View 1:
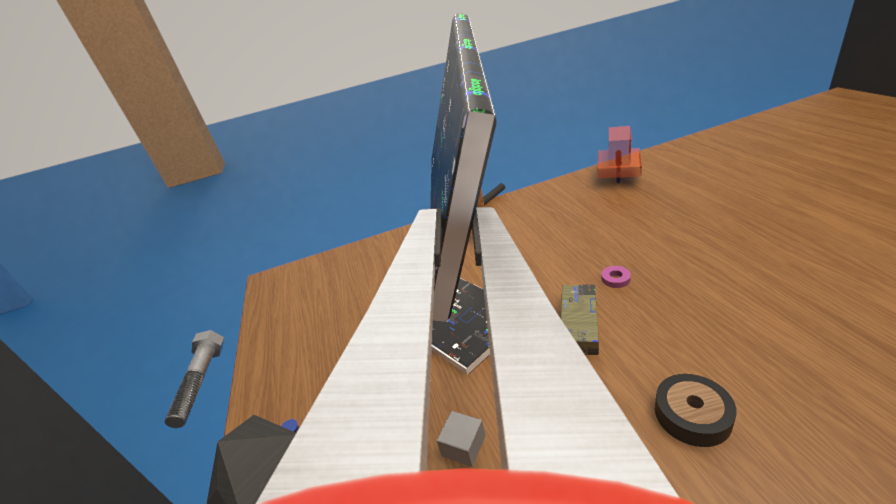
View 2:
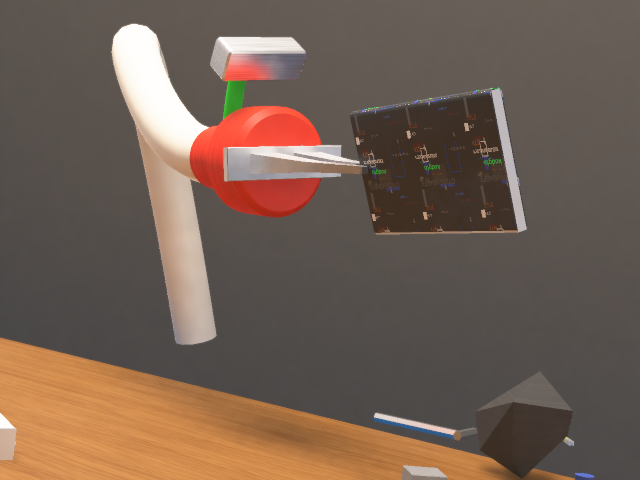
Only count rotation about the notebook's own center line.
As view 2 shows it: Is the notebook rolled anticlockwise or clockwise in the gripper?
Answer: anticlockwise
